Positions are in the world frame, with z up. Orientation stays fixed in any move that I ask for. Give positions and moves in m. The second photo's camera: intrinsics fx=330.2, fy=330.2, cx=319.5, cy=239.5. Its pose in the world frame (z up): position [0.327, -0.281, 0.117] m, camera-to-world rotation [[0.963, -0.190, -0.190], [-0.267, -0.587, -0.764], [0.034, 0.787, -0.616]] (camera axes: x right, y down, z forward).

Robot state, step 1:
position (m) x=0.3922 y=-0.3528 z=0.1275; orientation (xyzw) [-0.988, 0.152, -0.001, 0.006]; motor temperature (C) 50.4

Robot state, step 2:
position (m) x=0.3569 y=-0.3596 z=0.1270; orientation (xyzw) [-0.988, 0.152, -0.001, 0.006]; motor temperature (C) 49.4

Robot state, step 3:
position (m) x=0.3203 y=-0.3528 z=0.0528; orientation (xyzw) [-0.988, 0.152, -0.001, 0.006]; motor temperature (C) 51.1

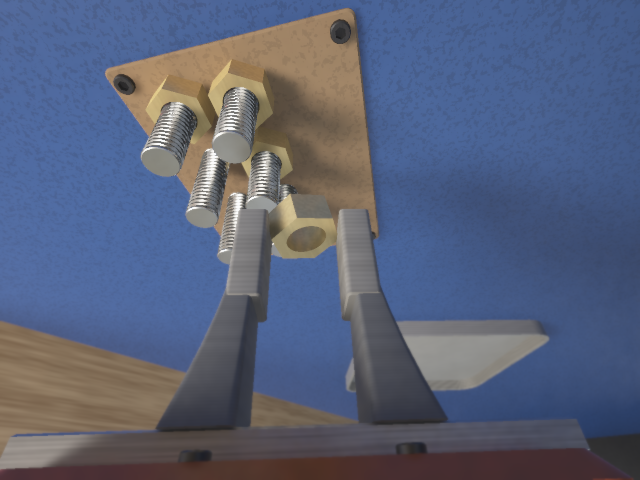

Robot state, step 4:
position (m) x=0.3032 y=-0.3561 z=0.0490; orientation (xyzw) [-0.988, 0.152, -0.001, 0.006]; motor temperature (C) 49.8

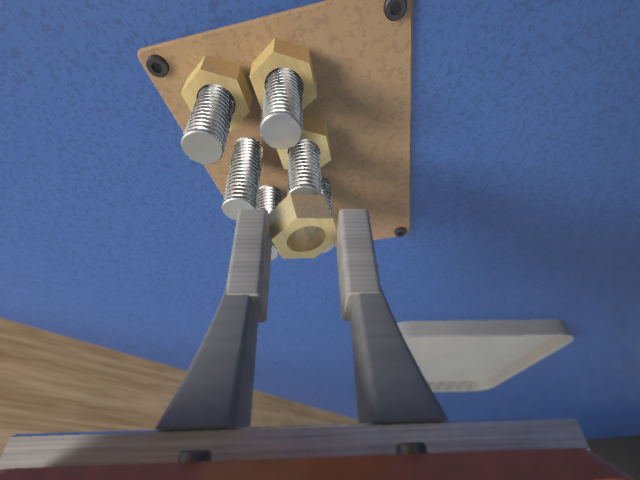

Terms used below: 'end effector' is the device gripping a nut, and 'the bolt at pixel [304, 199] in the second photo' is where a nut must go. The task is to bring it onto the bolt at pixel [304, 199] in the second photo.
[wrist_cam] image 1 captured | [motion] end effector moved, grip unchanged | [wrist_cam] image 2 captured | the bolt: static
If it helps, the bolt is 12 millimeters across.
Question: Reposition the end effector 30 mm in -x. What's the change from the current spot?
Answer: x=-0.0300 y=0.0000 z=0.0000
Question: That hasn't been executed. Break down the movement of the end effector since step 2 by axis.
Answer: x=-0.0537 y=0.0035 z=-0.0780
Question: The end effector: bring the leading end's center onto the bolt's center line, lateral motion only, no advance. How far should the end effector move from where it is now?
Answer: x=0.0018 y=0.0007 z=0.0000
